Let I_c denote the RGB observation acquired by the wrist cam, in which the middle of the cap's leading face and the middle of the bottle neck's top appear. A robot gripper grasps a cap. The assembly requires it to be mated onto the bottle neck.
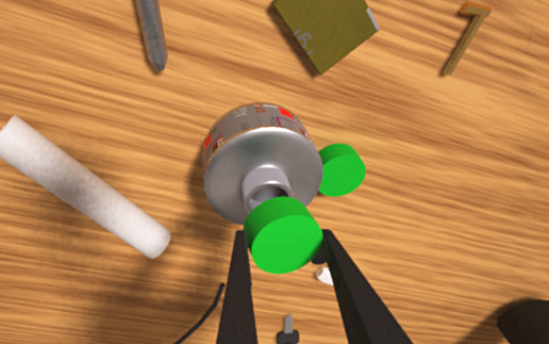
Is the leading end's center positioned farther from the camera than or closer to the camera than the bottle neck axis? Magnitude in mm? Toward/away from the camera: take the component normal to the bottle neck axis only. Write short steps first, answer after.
Leading end at [276, 225], bottle neck at [269, 202]
Gap along the axis ≈ 28.4 mm
Pushed straight on, it lands at [265, 188]
Its miss has a component of 13.9 px closer to the camera
Scale that way ≈ 1.51 px/mm
Offset = 13.9 / 1.51 = 9.2 mm
Final answer: closer, 9.2 mm
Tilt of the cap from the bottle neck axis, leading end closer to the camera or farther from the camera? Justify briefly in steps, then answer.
If it were straight, the cap would be seen about 44° from end-on
It's seen about 40° from end-on
Its rear end leans 44 - 40 = 4° closer to the camera, so its leading end points farther from the camera
Final answer: farther
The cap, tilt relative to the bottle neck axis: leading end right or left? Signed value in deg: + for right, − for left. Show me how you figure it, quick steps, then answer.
Leading end at [276, 225]
10 mm back along its center line: [283, 239]
If it were straight, that would be at [280, 241]
The difference has a component of 3.4 px right
At about 2.36 px/mm, that's 3.4 / 2.36 = 1.4 mm
Its rear end leans asin(1.4 / 10) = 8° that way, so its leading end points left
Final answer: -8
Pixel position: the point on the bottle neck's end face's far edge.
[273, 218]
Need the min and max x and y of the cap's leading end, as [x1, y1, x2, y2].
[242, 196, 308, 252]
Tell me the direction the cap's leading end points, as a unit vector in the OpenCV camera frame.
[-0.18, -0.55, 0.82]
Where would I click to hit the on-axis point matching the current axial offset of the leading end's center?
[279, 239]
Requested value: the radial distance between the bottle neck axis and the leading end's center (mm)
9.2 mm
